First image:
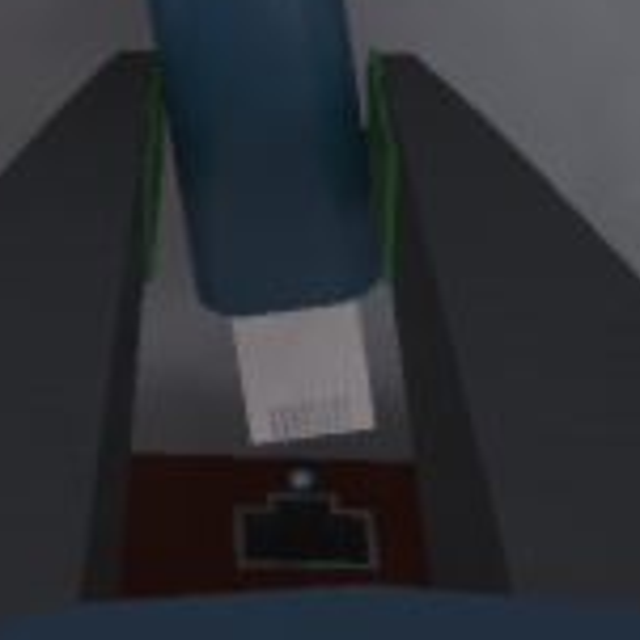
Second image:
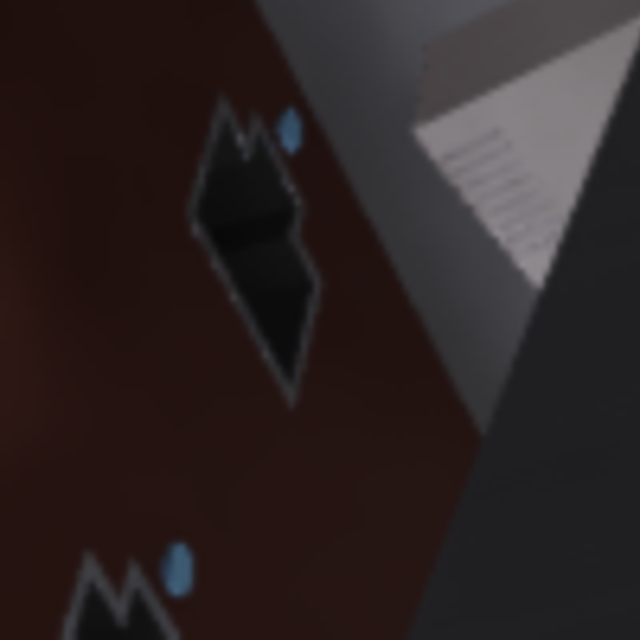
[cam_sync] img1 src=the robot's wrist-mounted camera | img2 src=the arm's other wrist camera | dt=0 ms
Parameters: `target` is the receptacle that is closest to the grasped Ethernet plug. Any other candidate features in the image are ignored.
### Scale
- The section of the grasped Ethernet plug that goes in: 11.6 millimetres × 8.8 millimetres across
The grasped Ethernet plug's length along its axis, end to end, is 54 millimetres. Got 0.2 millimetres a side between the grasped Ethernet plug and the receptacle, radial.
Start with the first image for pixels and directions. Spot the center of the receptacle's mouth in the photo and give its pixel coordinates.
[305, 537]
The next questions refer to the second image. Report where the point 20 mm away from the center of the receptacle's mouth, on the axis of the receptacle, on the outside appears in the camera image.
[621, 151]
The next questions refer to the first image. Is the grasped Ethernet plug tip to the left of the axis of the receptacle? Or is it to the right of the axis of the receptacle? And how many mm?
left, 0.1 mm
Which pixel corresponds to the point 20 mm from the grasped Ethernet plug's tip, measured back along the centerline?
[282, 229]
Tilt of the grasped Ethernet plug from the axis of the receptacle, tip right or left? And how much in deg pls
right, 12°
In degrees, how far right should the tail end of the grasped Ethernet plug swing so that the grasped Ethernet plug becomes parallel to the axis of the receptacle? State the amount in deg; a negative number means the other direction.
12
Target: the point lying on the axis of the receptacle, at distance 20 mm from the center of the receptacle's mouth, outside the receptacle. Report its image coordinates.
[318, 354]
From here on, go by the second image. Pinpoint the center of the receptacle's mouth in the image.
[256, 249]
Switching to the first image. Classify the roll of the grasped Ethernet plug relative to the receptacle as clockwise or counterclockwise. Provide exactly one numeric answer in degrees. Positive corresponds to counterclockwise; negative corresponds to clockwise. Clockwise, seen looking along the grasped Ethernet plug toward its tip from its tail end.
-1
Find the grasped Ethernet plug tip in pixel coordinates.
[312, 417]
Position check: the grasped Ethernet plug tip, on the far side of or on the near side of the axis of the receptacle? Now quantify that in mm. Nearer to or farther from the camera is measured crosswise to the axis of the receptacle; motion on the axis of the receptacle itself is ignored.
far side, 1.8 mm
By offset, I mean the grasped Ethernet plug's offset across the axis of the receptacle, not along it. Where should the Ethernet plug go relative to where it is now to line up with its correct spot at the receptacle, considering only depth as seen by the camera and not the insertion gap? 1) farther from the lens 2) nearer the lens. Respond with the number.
2
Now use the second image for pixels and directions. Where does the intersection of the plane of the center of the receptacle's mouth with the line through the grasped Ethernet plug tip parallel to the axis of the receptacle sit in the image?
[263, 224]
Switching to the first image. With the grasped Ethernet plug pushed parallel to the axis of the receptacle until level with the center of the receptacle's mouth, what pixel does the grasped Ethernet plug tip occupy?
[305, 525]
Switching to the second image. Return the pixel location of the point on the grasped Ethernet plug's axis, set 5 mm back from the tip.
[561, 125]
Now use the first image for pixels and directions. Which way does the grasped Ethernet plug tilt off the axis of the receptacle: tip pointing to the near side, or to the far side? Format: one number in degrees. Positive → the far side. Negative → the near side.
-1
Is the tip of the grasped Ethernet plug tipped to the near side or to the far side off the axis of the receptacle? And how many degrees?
near side, 1°
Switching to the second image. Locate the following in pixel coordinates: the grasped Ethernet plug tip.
[478, 166]
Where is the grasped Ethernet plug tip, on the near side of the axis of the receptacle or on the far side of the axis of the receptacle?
far side
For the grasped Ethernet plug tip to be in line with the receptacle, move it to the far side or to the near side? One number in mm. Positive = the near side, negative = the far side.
1.4
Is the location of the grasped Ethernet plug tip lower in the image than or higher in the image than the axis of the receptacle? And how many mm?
higher, 1.1 mm
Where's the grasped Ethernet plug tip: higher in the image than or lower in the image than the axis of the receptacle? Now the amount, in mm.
higher, 1.1 mm
